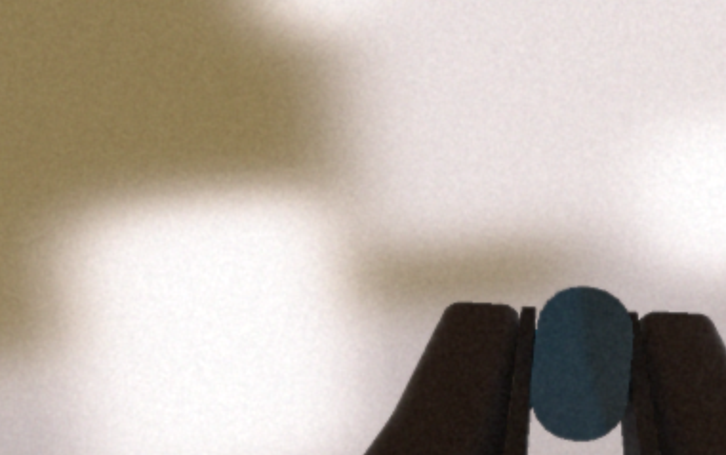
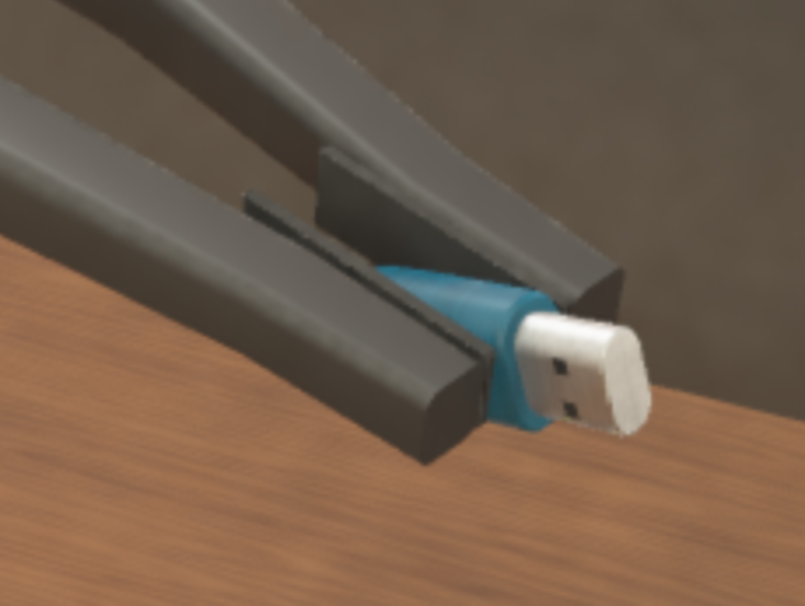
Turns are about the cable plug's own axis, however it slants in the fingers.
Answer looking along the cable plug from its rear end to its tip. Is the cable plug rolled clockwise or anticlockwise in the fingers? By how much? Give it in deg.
2.9° clockwise
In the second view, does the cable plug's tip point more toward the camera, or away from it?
toward
